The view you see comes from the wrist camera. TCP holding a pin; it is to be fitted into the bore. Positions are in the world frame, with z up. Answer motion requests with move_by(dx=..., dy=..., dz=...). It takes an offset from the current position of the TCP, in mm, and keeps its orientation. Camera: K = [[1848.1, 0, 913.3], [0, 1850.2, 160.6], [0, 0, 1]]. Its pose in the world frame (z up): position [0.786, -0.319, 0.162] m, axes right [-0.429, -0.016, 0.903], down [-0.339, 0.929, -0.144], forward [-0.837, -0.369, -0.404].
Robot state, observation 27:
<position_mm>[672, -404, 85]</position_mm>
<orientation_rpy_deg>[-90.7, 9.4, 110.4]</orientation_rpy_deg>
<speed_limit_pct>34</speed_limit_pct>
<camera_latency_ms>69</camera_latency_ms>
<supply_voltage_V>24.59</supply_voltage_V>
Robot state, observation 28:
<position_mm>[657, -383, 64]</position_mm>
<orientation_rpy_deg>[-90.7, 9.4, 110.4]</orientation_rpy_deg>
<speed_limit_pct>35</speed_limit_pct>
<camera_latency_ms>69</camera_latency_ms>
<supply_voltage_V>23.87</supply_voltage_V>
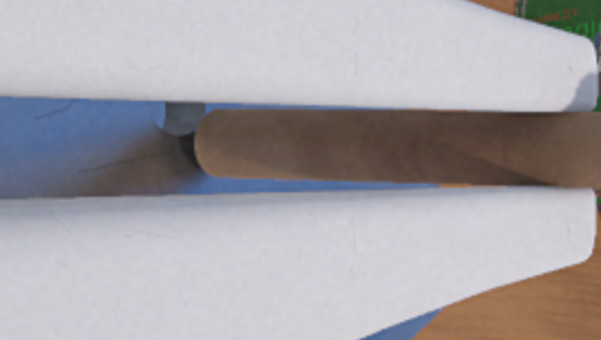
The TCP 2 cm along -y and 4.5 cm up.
move_by(dx=0, dy=-20, dz=45)
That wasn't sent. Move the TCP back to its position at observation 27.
move_by(dx=15, dy=-21, dz=21)
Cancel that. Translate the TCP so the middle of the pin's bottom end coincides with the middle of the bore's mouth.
move_by(dx=4, dy=-4, dz=-1)
